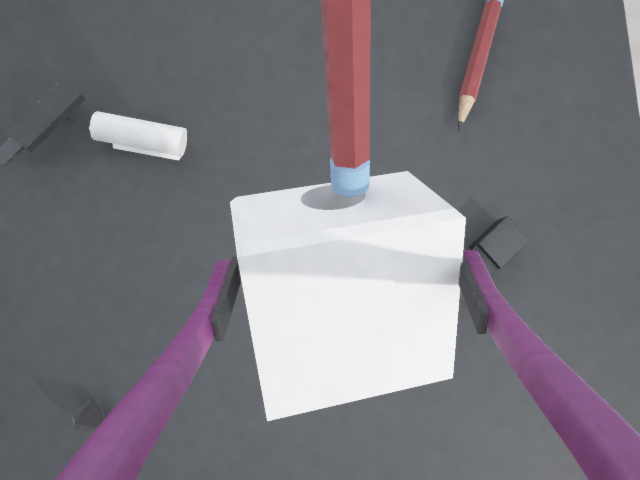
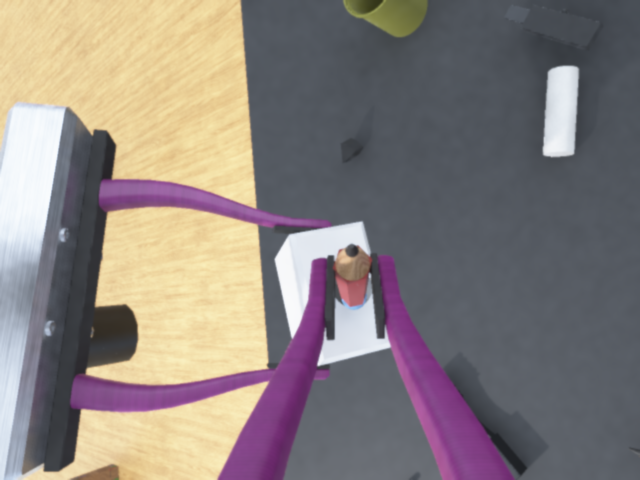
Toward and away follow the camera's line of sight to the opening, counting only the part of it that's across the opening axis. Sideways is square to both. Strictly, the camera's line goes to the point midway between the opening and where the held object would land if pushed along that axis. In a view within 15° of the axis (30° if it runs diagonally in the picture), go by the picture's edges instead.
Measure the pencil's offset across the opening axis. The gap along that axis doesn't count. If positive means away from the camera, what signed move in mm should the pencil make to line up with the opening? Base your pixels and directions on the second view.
+2.1 mm
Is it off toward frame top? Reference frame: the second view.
No
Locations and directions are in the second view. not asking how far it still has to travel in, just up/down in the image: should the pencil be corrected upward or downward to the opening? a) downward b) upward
b
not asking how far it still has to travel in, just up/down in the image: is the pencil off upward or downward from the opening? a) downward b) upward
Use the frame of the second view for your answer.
a
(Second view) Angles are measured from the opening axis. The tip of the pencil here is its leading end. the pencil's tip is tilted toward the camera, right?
no
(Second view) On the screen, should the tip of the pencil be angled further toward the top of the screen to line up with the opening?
Yes
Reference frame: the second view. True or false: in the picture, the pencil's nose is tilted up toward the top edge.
False
